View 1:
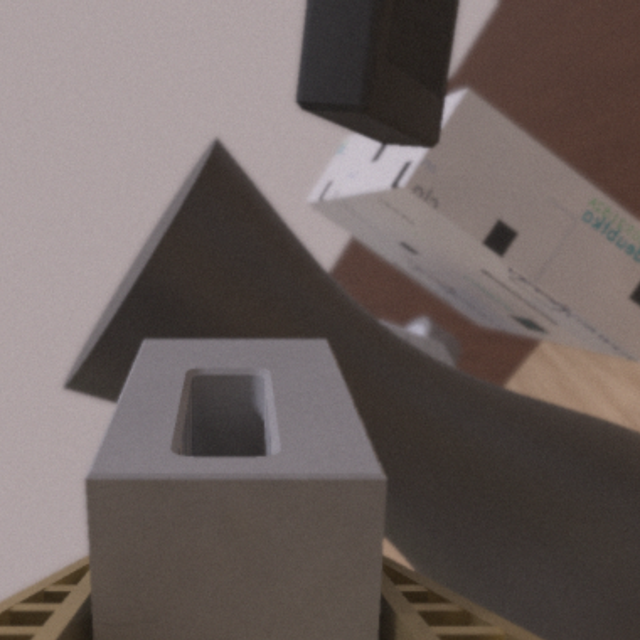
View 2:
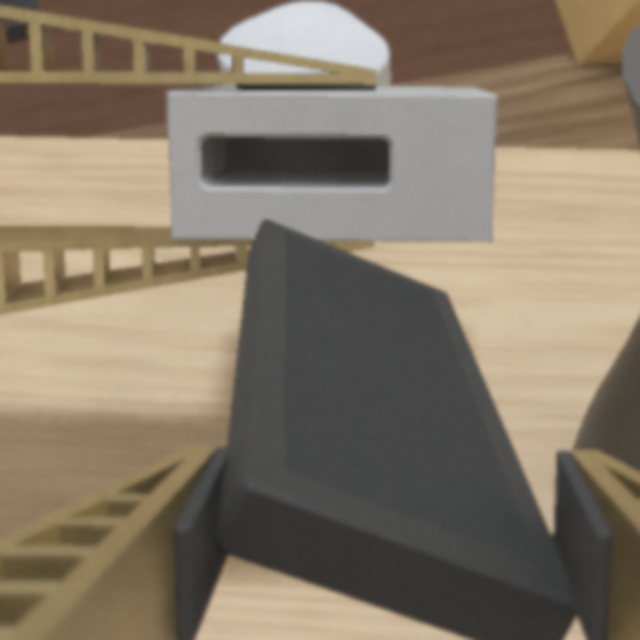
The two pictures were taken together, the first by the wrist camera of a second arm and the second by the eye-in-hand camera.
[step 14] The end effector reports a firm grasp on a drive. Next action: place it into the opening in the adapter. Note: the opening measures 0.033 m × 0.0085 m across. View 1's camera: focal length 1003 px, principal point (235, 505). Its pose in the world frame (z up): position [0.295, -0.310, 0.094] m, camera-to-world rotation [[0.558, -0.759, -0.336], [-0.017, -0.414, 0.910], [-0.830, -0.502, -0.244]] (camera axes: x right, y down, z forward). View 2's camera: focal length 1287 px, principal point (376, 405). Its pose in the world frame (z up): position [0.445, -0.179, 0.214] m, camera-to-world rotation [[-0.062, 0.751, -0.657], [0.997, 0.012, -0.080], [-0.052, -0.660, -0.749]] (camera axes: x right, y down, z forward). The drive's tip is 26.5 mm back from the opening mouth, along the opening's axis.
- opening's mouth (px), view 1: (226, 405)
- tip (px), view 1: (374, 131)
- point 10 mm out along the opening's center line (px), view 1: (226, 308)
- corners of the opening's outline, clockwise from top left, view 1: (192, 369), (263, 369), (273, 454), (177, 454)
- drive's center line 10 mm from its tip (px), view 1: (388, 26)
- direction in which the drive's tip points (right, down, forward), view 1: [-0.10, 0.96, 0.27]
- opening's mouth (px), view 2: (295, 162)
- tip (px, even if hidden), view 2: (349, 275)
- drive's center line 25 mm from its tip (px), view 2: (357, 323)
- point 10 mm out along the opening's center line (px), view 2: (290, 167)
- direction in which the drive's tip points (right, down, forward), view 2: [-0.07, -0.35, 0.93]
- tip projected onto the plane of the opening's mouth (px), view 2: (354, 251)
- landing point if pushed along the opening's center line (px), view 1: (363, 381)
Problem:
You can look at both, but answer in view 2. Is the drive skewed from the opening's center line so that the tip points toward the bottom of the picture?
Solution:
no
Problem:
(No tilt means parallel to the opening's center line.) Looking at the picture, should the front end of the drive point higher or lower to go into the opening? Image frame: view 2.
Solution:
lower
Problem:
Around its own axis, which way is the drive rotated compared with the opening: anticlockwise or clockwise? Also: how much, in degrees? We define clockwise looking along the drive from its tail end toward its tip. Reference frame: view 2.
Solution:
23° clockwise
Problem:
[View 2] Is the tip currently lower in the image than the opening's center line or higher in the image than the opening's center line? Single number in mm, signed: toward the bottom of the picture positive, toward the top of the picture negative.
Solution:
15.4
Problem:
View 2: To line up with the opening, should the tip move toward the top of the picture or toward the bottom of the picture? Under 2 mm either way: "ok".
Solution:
up
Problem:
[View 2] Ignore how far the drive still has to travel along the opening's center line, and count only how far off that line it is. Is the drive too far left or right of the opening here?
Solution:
right
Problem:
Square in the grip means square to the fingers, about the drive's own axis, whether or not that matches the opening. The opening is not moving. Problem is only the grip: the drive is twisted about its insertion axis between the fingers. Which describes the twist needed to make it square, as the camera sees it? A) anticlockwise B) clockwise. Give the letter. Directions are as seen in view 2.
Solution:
A
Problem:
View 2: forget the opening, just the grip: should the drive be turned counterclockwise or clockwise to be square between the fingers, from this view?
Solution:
counterclockwise
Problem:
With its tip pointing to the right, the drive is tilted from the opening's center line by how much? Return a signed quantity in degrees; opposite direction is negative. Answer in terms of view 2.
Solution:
-5
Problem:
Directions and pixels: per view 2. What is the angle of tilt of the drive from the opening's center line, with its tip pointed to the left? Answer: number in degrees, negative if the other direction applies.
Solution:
5
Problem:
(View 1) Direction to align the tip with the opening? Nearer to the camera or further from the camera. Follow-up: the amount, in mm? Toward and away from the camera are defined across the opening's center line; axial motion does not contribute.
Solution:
11.3 mm nearer
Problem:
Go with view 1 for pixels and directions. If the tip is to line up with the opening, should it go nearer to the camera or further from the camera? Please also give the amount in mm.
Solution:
11.3 mm nearer
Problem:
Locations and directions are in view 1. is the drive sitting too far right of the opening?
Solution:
yes
